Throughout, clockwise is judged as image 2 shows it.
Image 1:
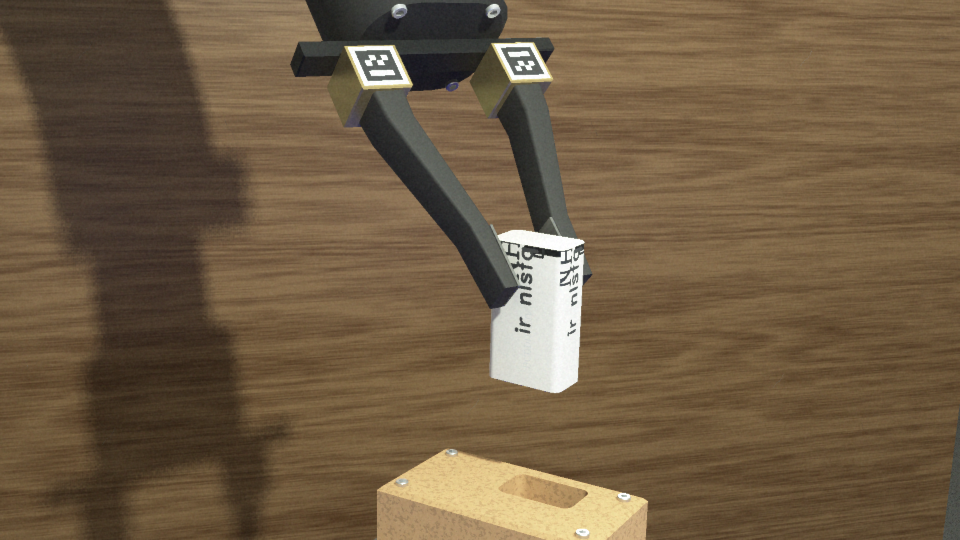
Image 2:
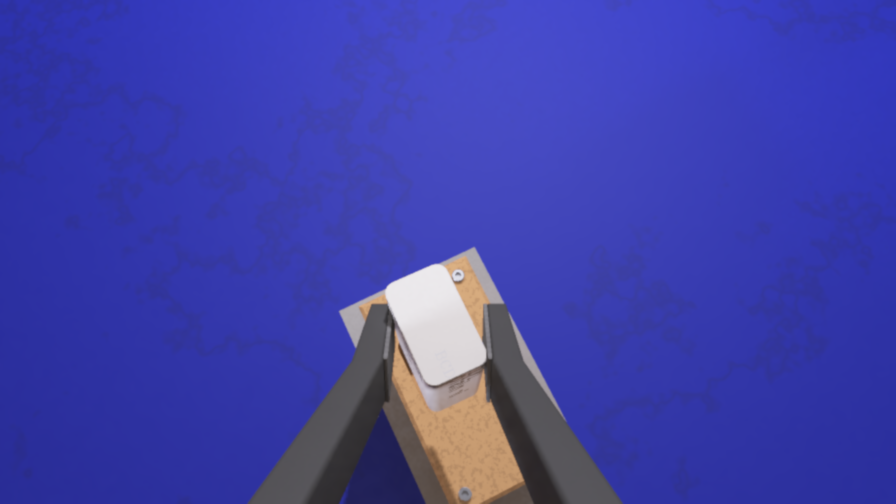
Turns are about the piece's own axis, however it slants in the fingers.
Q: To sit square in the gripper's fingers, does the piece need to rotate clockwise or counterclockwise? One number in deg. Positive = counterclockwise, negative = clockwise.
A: -25
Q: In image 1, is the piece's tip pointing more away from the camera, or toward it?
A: away
